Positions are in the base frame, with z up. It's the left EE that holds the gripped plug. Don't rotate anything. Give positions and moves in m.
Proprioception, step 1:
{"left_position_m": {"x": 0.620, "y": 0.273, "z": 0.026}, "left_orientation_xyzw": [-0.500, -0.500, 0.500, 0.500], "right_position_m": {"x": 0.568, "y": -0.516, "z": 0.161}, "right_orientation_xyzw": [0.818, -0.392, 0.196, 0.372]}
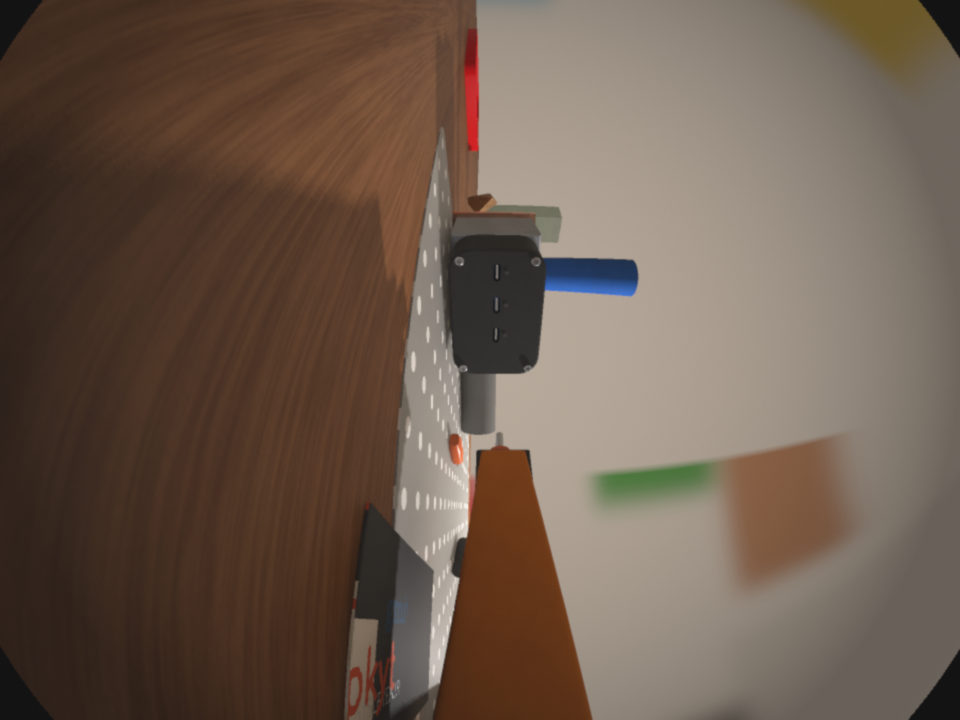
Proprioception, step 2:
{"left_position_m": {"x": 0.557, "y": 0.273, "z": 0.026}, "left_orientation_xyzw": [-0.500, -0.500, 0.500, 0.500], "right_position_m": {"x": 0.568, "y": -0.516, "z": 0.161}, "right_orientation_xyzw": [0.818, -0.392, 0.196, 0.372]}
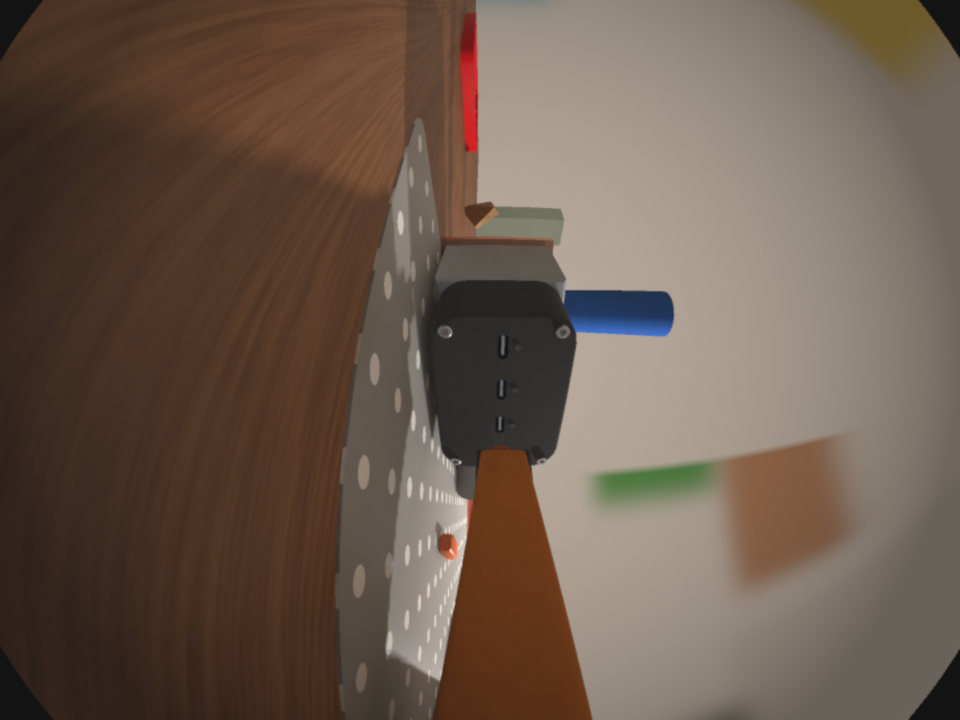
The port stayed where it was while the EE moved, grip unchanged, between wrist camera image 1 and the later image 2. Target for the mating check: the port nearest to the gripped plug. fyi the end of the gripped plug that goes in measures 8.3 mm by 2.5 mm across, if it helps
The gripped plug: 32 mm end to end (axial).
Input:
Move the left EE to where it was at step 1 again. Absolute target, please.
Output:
{"x": 0.620, "y": 0.273, "z": 0.026}
